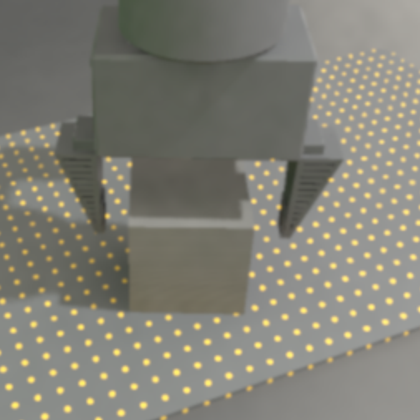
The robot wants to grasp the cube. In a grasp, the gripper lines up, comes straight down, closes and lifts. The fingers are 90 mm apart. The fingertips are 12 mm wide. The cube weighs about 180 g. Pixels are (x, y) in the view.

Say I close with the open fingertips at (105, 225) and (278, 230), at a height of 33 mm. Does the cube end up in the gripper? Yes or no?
Yes
